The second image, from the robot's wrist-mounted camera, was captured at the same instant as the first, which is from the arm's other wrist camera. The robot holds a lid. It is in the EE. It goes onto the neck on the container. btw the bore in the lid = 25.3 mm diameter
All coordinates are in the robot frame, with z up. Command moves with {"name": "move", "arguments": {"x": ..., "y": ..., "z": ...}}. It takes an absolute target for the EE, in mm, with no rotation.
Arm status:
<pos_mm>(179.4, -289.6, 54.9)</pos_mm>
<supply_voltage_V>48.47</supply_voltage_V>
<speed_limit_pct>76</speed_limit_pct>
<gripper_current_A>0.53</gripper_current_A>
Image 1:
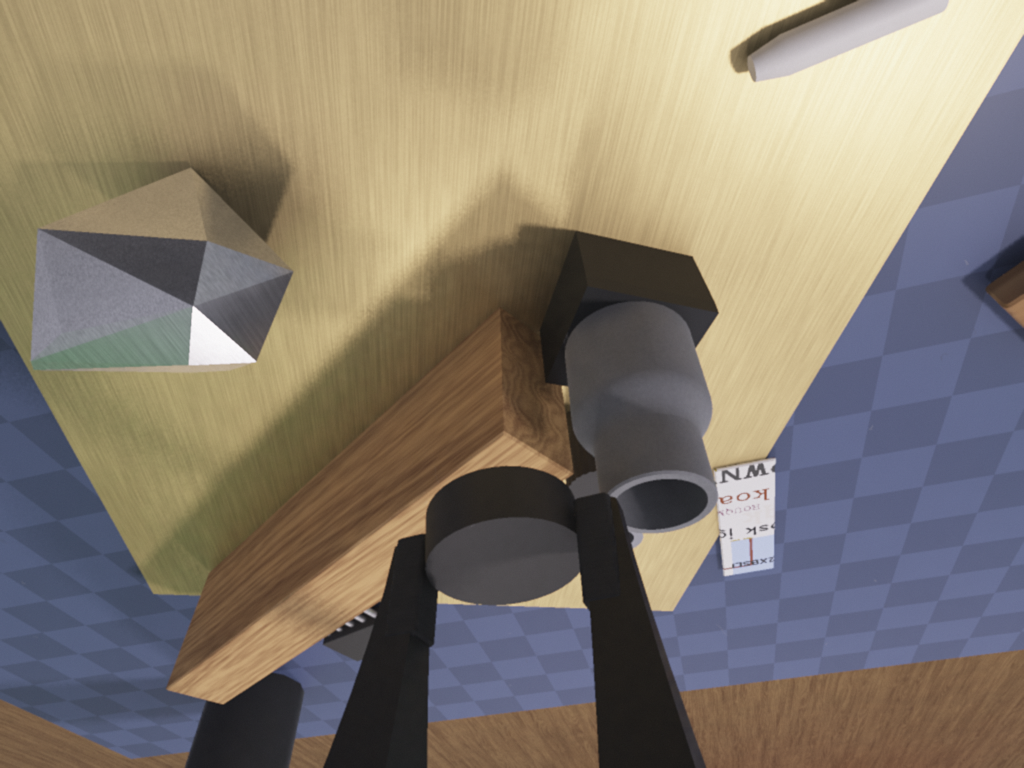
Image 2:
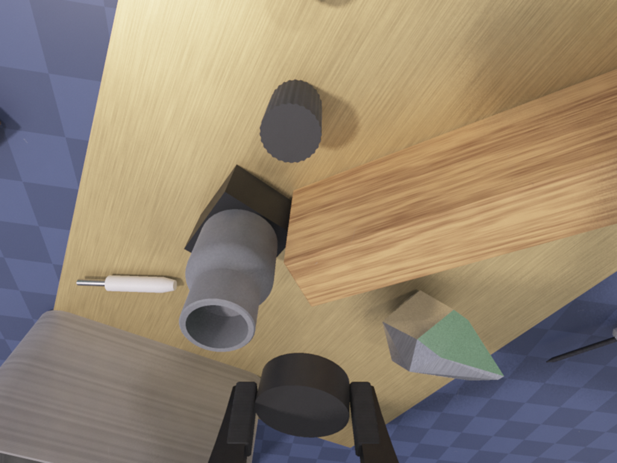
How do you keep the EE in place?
{"name": "move", "arguments": {"x": 179.4, "y": -289.6, "z": 54.9}}
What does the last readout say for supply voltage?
48.47 V
